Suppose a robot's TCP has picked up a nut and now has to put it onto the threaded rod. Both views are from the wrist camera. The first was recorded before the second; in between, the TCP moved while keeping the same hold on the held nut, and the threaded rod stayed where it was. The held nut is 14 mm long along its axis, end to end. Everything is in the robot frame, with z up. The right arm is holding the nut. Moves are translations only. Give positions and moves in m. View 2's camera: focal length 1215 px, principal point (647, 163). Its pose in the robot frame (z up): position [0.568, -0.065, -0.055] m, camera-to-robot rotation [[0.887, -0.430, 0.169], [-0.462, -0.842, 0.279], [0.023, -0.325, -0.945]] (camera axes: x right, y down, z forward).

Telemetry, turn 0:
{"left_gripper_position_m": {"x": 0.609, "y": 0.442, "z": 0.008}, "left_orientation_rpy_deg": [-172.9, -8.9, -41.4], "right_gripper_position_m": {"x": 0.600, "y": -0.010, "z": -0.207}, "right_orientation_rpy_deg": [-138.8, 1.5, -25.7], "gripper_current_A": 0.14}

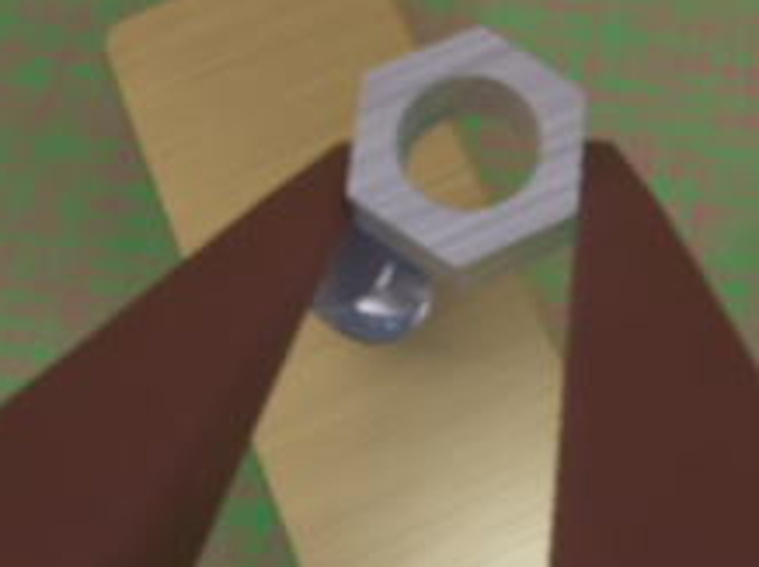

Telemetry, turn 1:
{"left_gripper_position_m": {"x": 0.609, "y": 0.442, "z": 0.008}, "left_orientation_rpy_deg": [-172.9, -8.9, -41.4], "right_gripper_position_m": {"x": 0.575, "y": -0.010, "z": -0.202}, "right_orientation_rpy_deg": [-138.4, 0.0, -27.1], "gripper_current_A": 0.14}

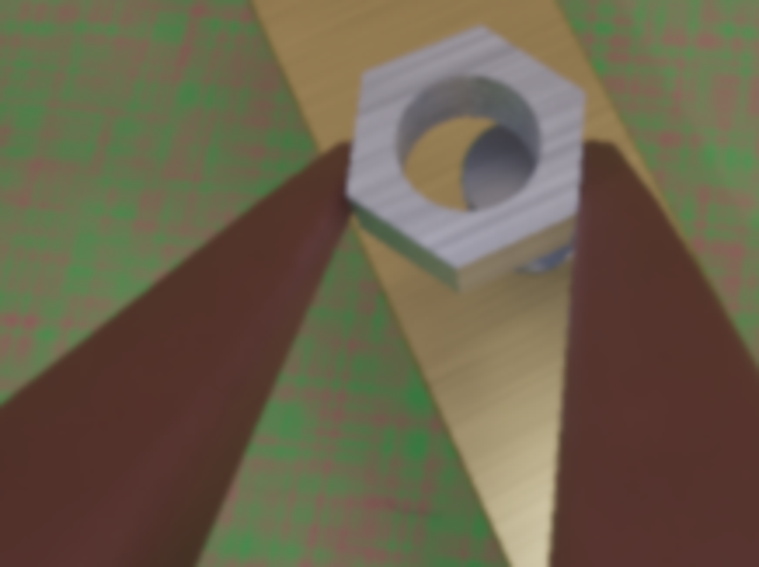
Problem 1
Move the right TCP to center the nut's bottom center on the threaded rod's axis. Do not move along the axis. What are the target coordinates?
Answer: {"x": 0.581, "y": -0.010, "z": -0.202}

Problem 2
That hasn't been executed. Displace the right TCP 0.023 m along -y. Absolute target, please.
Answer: {"x": 0.575, "y": -0.033, "z": -0.202}

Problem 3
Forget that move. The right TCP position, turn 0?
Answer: {"x": 0.600, "y": -0.010, "z": -0.207}
